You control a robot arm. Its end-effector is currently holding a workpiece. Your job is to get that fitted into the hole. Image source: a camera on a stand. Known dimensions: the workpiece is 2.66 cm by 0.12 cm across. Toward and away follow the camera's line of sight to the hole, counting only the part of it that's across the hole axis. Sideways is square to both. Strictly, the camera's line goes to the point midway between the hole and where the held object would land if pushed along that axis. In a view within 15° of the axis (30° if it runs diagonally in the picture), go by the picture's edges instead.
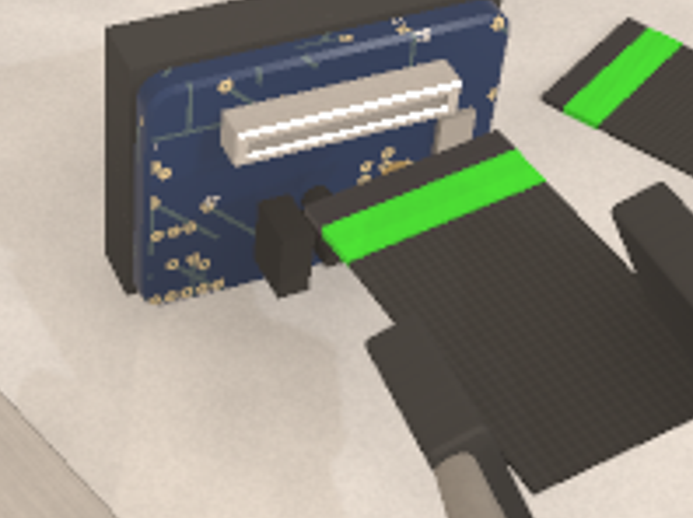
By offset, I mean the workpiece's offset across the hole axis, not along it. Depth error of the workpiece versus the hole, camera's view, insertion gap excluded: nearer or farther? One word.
nearer

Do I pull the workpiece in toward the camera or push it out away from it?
Push it out away from the camera, 3.4 mm.

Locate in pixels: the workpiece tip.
(402, 170)

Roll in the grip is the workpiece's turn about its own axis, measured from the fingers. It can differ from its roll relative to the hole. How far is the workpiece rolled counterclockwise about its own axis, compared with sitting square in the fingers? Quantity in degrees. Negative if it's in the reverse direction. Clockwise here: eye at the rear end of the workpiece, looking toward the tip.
-19

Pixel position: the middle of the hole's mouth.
(350, 125)

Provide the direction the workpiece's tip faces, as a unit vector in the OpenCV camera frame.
[-0.46, -0.60, 0.66]

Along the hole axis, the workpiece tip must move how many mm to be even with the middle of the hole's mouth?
13.3 mm

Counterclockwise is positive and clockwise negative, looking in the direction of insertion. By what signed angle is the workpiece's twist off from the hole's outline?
+4°

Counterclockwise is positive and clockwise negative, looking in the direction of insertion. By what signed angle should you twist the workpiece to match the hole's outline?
-4°

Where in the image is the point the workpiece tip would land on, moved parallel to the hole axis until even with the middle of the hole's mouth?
(353, 101)

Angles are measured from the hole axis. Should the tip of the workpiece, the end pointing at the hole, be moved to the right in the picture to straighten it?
Yes

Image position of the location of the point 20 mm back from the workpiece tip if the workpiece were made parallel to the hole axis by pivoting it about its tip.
(483, 286)

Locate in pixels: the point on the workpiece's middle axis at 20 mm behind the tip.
(498, 279)

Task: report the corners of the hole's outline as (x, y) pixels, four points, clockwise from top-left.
(250, 143), (449, 95), (447, 107), (249, 155)
